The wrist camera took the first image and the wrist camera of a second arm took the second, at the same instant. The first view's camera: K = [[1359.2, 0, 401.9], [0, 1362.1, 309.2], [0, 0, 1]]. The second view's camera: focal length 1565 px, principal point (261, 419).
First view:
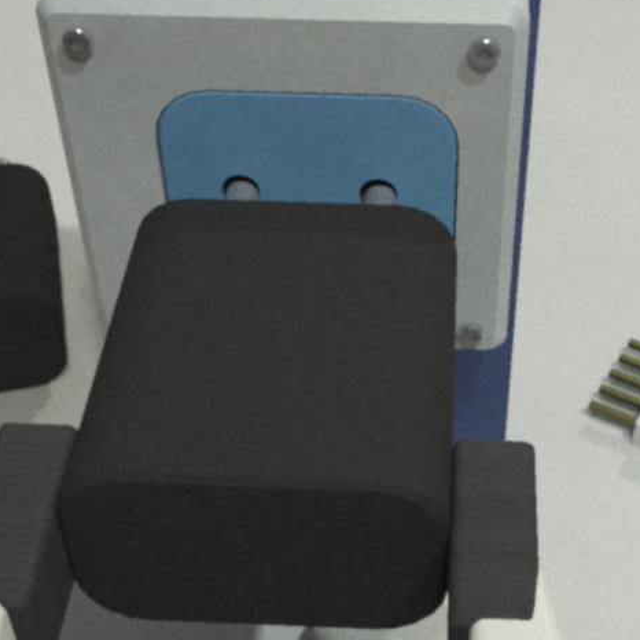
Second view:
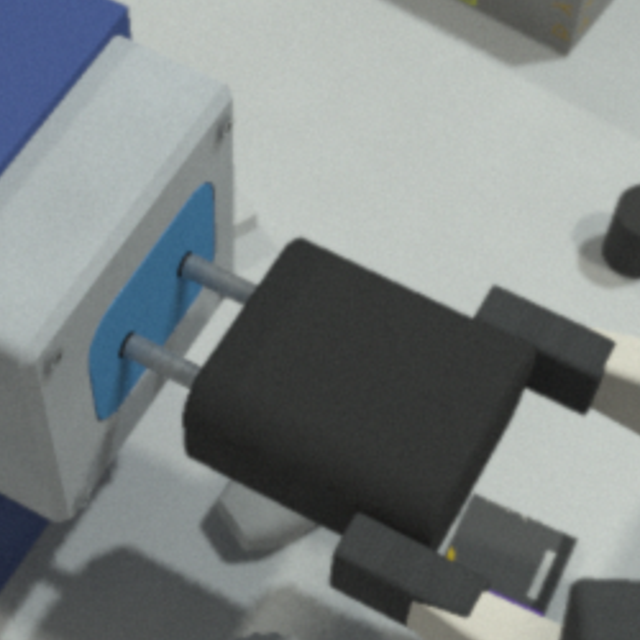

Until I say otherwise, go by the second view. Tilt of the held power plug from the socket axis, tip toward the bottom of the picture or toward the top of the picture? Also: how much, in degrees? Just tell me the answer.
0°
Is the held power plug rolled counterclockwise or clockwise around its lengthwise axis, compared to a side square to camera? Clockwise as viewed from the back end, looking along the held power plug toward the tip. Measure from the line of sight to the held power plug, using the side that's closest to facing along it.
clockwise
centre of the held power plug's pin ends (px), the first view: (311, 193)
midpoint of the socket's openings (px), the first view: (309, 192)
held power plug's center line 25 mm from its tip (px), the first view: (292, 318)
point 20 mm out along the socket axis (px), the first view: (294, 289)
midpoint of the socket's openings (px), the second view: (155, 303)
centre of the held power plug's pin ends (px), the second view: (157, 303)
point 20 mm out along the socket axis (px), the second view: (256, 353)
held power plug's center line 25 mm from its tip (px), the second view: (283, 366)
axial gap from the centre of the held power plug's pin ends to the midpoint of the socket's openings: 0 mm
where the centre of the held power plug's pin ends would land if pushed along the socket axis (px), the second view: (156, 303)
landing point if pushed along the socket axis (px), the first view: (311, 193)
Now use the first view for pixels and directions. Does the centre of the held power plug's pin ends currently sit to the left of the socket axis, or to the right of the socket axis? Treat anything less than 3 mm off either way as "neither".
neither
